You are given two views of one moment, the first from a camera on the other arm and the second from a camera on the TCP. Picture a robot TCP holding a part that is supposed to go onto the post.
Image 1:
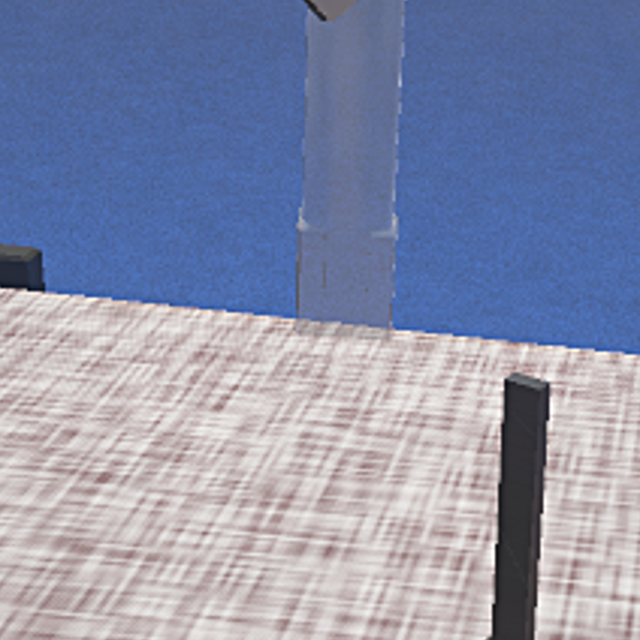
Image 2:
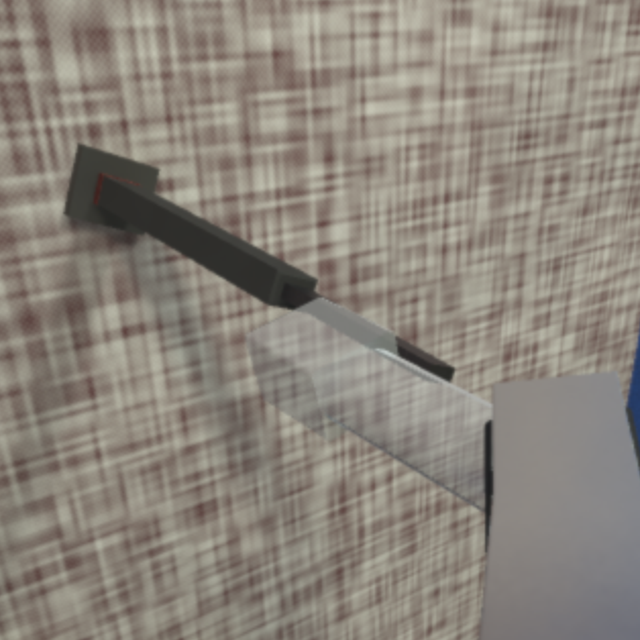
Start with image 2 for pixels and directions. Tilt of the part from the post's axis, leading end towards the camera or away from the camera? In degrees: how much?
towards, 0.9°

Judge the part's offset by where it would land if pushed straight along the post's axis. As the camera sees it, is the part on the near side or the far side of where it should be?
the near side

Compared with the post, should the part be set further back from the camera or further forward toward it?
Further back

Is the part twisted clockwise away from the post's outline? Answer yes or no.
No

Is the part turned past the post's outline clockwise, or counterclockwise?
counterclockwise

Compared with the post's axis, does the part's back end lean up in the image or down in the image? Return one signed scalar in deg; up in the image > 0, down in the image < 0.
2.0

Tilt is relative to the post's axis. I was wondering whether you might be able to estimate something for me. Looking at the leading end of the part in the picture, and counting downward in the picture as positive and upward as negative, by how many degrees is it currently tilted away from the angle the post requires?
+2.0°
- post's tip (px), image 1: (527, 380)
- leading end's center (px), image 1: (344, 324)
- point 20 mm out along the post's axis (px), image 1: (534, 253)
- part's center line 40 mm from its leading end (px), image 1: (354, 66)
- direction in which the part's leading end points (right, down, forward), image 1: [-0.13, 0.88, 0.46]
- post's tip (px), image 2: (441, 374)
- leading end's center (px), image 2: (292, 348)
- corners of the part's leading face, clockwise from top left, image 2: (242, 334), (322, 294), (337, 360), (262, 401)
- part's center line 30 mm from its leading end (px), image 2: (423, 420)
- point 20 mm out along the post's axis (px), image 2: (519, 418)
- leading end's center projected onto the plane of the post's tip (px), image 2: (290, 347)
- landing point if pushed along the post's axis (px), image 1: (344, 327)
